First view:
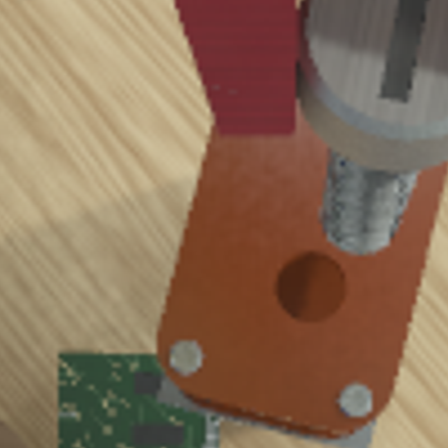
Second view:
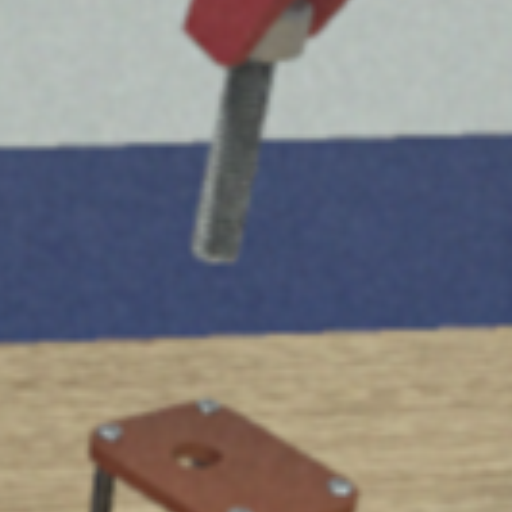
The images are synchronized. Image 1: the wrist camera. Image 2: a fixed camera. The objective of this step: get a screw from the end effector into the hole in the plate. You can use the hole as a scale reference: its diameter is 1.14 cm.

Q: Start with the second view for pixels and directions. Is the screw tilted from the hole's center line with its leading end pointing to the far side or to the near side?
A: Far side

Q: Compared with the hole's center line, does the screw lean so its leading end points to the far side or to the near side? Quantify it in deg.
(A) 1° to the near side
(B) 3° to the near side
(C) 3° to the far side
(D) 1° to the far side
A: C

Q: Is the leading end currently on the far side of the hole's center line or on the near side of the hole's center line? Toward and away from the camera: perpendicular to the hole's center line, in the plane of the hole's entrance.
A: Near side

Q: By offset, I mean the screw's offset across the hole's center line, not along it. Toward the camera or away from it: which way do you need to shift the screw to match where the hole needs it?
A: Away
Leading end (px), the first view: (359, 217)
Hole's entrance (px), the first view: (311, 287)
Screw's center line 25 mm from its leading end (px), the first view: (377, 150)
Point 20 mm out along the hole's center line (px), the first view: (315, 266)
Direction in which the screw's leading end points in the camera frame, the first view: [-0.01, 0.18, 0.98]
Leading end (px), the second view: (214, 252)
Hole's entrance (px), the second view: (196, 454)
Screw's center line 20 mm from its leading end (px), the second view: (232, 163)
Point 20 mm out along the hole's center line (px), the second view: (206, 369)
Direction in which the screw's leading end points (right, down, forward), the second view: [-0.18, 0.86, 0.48]
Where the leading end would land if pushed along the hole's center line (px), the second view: (189, 464)
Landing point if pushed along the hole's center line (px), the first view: (339, 277)

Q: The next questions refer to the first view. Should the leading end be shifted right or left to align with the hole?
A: Left

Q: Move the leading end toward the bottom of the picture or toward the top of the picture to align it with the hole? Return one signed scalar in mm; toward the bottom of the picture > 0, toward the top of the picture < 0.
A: +2

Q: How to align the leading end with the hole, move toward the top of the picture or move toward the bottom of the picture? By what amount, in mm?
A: 2 mm down
